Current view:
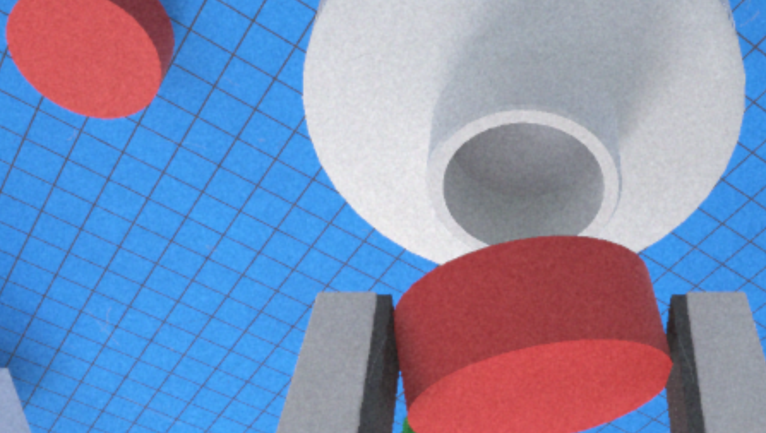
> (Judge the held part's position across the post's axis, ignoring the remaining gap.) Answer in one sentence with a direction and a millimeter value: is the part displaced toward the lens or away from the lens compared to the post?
It is displaced 6.0 mm toward the lens.
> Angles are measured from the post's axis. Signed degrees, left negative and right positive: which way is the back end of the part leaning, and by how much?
+11°
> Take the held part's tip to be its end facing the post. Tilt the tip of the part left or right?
Right
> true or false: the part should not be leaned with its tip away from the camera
false
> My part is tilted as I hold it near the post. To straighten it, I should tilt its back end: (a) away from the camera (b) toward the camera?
b
